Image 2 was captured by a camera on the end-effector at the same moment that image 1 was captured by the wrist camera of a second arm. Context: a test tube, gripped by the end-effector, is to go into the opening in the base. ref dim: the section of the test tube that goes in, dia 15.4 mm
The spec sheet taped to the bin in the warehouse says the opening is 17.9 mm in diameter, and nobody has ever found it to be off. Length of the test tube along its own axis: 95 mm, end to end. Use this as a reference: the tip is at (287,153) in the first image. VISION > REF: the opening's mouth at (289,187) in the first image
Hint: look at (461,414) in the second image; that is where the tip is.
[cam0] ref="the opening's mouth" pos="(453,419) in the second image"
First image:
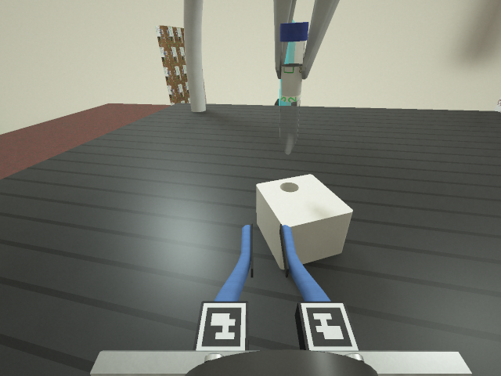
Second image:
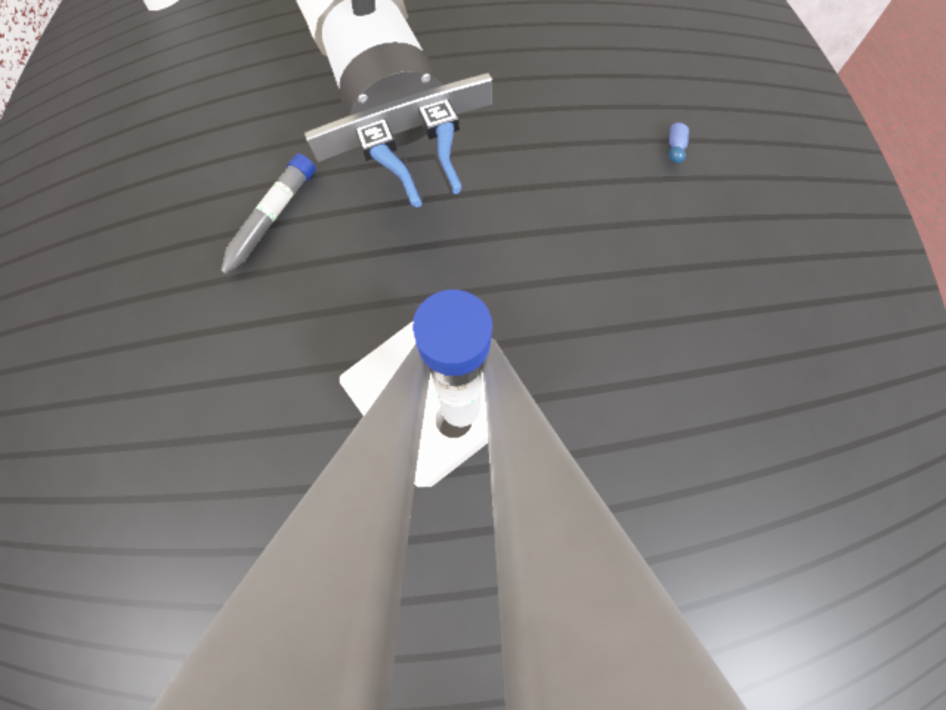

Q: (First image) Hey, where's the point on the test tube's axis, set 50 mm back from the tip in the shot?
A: (290,95)

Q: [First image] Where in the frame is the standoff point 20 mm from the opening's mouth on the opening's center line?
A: (290,168)

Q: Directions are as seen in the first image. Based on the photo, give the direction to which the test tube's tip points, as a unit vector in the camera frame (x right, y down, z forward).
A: [0.05, 0.81, 0.59]

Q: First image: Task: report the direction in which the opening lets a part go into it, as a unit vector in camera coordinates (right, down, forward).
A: [0.02, 0.85, 0.53]

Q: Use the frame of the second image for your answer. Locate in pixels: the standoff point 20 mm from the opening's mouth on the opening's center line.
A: (452,414)

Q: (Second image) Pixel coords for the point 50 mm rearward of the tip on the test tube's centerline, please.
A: (457,380)

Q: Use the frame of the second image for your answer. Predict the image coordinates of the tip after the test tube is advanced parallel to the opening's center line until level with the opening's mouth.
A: (462,424)

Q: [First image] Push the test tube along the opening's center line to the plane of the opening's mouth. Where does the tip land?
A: (285,185)

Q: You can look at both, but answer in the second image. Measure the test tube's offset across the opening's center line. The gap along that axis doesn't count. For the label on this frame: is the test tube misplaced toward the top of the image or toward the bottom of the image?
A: Bottom

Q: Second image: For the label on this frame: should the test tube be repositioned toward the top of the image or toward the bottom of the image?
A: Top

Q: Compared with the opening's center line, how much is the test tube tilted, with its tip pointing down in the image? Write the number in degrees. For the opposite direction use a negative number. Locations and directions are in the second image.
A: 4
